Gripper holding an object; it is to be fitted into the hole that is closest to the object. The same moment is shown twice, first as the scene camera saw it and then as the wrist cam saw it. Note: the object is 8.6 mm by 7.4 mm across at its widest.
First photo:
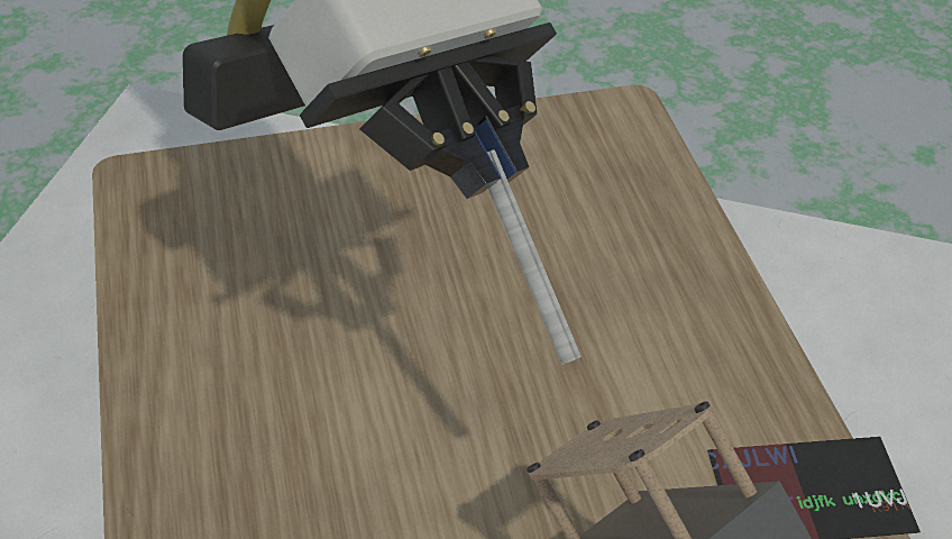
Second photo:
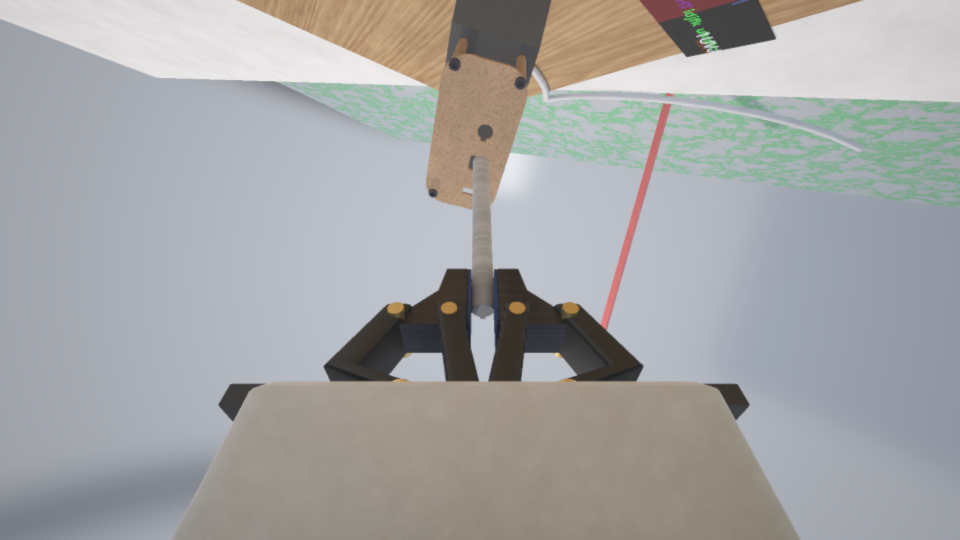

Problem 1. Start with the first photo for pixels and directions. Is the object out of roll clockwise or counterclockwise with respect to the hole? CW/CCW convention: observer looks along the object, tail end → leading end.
counterclockwise
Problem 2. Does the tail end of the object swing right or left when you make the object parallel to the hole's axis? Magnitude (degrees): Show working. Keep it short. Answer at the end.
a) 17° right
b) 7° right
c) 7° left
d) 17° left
Leading end at (570, 360)
50 mm back along its center line: (519, 236)
If it were straight, that would be at (505, 243)
The difference has a component of 15.2 px right
At about 2.69 px/mm, that's 15.2 / 2.69 = 5.7 mm
Its tail end leans asin(5.7 / 50) = 7° that way, so its leading end points left
So: c
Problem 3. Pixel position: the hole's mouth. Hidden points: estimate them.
(612, 434)
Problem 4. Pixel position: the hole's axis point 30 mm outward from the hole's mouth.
(573, 365)
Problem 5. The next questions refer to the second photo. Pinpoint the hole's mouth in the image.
(485, 132)
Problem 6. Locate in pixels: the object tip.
(481, 162)
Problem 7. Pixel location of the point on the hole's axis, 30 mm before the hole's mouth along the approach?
(480, 161)
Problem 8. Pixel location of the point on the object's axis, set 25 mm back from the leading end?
(481, 195)
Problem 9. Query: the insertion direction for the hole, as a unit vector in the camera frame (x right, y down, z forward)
[0.09, -0.71, 0.69]
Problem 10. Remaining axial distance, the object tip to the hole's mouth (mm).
31.8 mm
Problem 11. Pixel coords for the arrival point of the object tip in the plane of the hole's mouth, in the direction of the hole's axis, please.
(486, 131)
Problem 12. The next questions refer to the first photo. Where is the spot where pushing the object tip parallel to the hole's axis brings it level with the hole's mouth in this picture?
(612, 434)
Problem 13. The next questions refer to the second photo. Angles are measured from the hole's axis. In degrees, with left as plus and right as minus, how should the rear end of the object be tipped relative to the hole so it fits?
+6°
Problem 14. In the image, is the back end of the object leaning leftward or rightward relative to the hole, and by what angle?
Rightward, 6°
